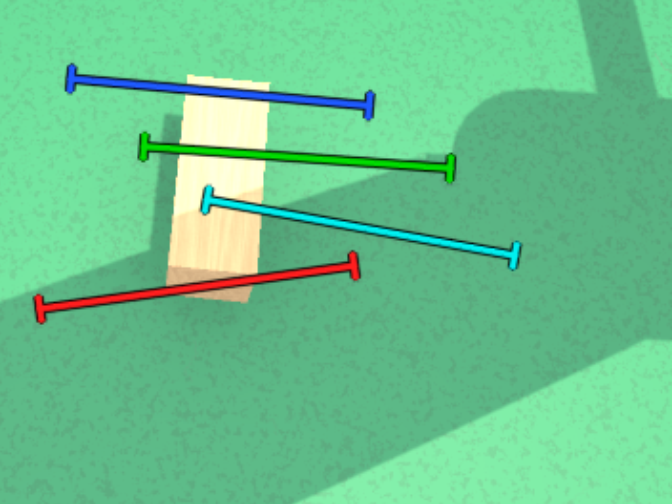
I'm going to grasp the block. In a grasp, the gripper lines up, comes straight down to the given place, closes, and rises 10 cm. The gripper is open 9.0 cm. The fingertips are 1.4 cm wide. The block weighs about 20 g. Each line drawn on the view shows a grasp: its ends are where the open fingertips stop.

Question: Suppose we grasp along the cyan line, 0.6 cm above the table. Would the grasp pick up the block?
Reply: No
